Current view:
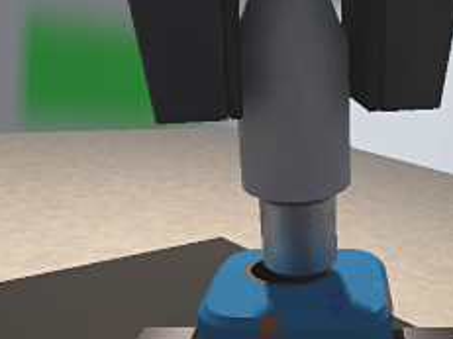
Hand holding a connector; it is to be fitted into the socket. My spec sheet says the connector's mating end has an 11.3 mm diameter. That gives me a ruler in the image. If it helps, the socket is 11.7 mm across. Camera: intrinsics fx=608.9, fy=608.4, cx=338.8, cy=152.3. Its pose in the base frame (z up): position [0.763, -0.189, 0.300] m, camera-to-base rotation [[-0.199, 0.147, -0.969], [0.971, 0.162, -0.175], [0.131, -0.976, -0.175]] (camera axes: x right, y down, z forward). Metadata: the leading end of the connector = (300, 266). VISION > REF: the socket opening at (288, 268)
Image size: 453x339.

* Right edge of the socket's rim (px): (326, 267)
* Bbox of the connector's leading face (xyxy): [274, 254, 326, 279]
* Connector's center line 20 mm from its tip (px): (295, 142)
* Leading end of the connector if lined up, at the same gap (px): (288, 265)
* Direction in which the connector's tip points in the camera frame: [0.02, 0.95, 0.31]
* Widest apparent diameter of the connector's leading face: 52 px
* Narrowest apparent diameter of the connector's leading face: 25 px
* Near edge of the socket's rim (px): (288, 283)

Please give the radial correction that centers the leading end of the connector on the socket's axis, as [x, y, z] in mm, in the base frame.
[-0.3, -2.0, -0.2]
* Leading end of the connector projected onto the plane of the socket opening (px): (300, 270)

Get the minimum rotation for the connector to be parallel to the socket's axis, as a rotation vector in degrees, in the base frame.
[0, -7, -1]
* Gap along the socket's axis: 0.6 mm

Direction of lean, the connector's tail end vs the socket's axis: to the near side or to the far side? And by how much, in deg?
7° to the near side

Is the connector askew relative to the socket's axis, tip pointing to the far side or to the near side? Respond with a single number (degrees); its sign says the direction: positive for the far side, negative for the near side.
7

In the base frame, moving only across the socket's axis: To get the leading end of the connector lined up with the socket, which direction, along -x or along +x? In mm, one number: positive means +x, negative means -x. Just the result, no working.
-0.3

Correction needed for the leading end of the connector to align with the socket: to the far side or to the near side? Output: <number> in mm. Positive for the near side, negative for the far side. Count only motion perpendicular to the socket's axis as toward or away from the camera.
-0.8

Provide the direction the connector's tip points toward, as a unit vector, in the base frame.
[-0.16, 0.12, -0.98]

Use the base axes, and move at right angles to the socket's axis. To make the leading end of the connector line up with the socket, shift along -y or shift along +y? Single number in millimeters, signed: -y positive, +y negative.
2.0
